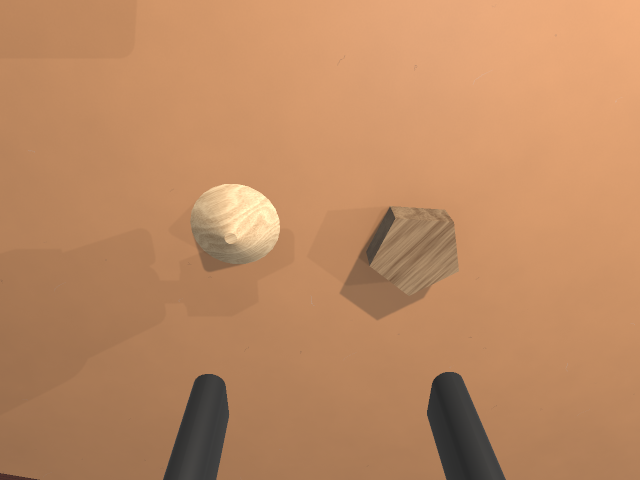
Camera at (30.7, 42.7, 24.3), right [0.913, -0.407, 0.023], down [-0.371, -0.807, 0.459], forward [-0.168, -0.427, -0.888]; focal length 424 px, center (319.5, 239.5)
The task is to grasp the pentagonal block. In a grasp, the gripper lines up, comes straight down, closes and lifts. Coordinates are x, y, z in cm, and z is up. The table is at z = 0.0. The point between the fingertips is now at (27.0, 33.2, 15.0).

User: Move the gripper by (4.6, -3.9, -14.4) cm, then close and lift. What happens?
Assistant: It's held firmly, and lifts cleanly.
